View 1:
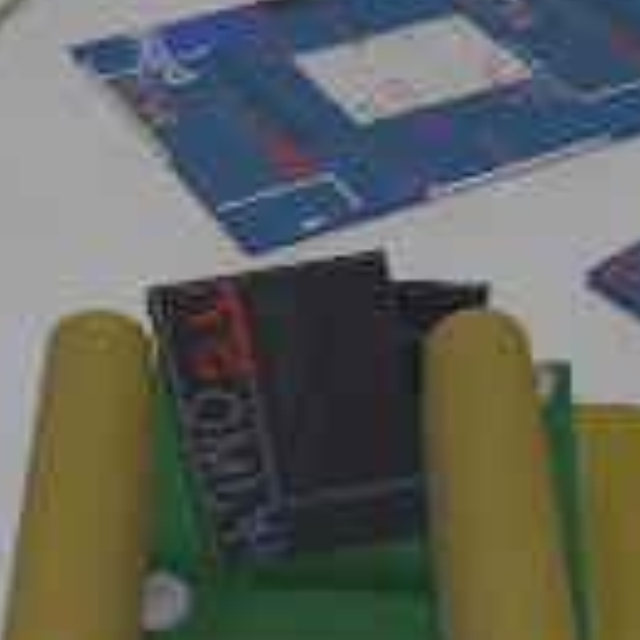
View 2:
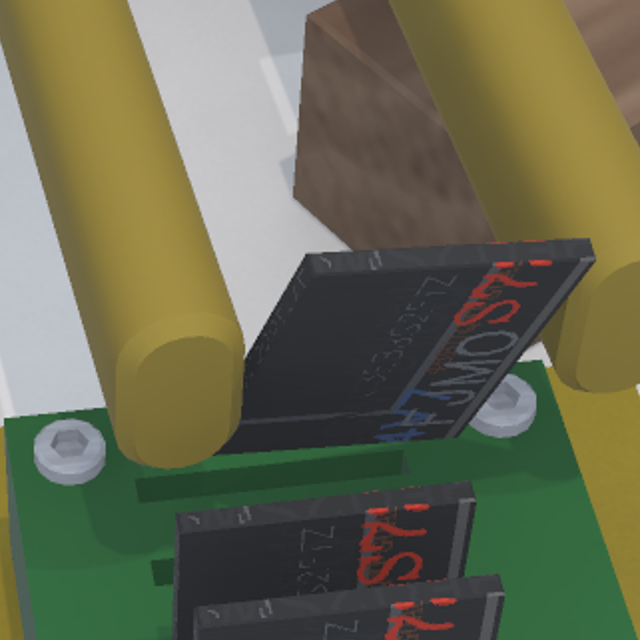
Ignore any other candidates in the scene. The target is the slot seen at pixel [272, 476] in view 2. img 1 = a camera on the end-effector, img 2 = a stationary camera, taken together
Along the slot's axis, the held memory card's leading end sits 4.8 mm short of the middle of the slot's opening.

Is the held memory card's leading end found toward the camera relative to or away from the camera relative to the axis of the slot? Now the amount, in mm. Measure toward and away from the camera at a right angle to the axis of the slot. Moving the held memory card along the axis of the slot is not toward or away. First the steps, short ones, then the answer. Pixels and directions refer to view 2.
View 2: bottom at (329, 437), slot at (272, 476)
View 1: bottom at (322, 548), slot at (368, 583)
Let g be the gap along the axis, d the offset away from view 2's camera, and s the offset to the right in view 2
s ≈ 4.8 mm
In view 2 it looks 3.8 mm out along the axis: 0.63 g + 0.78 d - 0.01 s = 3.8
In view 1 it looks 3.5 mm out along the axis: 0.69 g - 0.69 d + 0.2 s = 3.5
Solving: g = 4.8 mm, d = 1.1 mm
=> away, 1.1 mm
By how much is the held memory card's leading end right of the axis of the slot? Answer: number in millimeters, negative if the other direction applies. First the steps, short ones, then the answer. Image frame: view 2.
Bottom at (329, 437), slot at (272, 476)
Gap along the axis ≈ 4.8 mm
Pushed straight in, it lands at (326, 471)
Its miss has a component of 53.5 px right
Scale that way ≈ 11.15 px/mm
Offset = 53.5 / 11.15 = 4.8 mm
=> 4.8
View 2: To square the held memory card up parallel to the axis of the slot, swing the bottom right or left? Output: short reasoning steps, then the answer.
Bottom at (329, 437)
30 mm back along its center line: (445, 268)
If it were straight, that would be at (352, 198)
The difference has a component of 96.9 px right
At about 12.74 px/mm, that's 96.9 / 12.74 = 7.6 mm
Its rear end leans asin(7.6 / 30) = 15° that way, so its bottom points left
=> right
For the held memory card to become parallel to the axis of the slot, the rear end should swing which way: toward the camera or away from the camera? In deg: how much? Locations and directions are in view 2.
away, 11°
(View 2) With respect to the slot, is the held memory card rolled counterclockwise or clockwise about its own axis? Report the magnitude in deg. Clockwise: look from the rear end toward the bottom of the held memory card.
counterclockwise, 4°
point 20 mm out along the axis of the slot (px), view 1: (372, 444)
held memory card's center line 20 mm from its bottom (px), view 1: (287, 380)
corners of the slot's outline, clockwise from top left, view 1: (254, 568), (483, 578), (483, 597), (252, 587)
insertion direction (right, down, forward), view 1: [-0.04, 0.76, 0.65]
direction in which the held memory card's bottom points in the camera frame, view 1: [0.16, 0.89, 0.43]
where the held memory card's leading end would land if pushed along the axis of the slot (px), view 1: (322, 580)
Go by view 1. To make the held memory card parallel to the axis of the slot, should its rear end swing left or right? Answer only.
right
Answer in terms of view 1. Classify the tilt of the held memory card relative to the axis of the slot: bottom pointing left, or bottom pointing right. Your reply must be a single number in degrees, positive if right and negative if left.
11
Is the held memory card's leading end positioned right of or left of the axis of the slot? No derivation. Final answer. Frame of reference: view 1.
left
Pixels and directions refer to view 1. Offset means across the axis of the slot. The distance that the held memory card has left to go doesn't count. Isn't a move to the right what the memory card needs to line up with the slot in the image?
Yes
